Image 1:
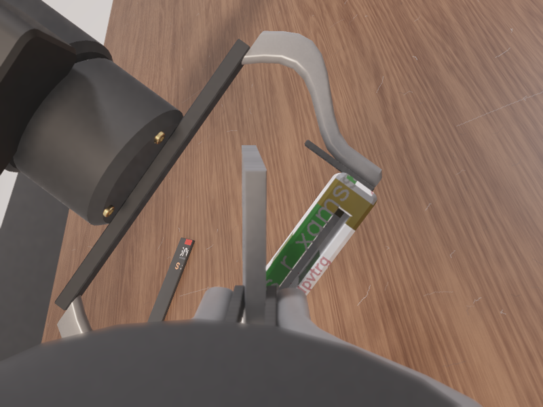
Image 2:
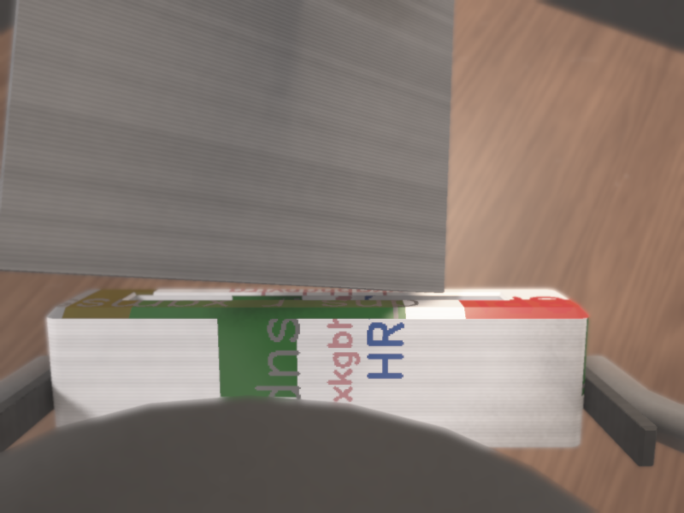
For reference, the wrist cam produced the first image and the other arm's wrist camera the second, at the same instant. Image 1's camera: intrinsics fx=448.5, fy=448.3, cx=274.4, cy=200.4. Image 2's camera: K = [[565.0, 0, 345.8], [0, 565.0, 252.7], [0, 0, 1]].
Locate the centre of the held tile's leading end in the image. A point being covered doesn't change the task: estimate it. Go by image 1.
(249, 242)
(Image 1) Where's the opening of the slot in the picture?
(288, 287)
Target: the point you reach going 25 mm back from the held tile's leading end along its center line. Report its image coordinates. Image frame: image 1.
(251, 268)
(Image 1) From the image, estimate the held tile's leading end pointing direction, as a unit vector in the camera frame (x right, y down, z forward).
[-0.08, -0.22, 0.97]
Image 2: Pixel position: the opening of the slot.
(316, 295)
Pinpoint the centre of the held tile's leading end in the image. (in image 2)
(267, 284)
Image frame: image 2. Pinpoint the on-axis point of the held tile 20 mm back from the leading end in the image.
(274, 151)
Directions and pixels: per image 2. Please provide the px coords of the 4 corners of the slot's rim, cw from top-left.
(125, 299), (136, 292), (498, 292), (506, 299)
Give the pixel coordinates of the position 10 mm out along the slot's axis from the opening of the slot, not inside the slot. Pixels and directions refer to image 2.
(316, 242)
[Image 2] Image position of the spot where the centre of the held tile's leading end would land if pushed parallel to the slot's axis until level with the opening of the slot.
(268, 328)
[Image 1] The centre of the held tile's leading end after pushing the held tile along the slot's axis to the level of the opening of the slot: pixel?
(251, 240)
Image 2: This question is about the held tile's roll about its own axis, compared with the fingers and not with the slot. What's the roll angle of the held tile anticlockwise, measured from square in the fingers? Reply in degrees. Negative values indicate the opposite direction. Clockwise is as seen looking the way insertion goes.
0
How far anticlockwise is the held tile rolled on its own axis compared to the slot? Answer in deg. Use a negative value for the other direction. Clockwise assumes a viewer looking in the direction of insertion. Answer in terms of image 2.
36
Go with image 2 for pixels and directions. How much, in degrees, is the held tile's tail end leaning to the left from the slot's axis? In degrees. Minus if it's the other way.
-4
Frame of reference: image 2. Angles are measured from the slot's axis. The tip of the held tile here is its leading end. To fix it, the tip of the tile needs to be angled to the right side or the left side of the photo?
It needs to be angled to the right side.
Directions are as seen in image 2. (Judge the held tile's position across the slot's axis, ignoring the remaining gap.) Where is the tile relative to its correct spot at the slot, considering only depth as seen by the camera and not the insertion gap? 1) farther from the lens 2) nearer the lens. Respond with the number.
2
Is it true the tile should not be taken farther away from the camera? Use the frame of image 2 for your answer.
No
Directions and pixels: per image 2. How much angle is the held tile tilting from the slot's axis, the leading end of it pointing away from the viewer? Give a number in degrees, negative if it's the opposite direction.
-13
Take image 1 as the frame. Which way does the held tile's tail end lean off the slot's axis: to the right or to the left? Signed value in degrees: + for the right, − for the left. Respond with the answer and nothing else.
9
